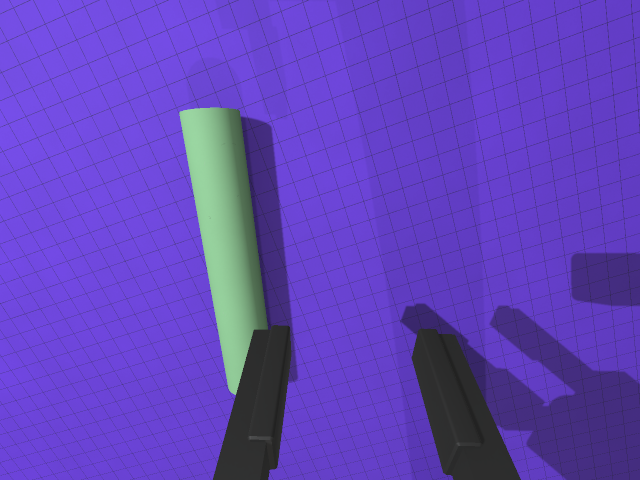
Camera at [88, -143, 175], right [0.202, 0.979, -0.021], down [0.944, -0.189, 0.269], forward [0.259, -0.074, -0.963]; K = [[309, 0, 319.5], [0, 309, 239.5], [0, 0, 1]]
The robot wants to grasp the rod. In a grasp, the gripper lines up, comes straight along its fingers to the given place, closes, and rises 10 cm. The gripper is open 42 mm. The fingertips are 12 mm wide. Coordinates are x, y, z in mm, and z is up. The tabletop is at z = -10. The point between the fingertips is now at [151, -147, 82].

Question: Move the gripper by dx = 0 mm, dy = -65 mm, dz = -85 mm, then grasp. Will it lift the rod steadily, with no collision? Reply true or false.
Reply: true

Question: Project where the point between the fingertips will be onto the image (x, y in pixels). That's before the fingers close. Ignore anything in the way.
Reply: [238, 278]

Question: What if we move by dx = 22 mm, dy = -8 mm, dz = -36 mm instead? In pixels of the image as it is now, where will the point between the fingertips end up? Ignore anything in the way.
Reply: [337, 341]

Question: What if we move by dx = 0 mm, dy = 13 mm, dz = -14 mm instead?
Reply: [384, 314]
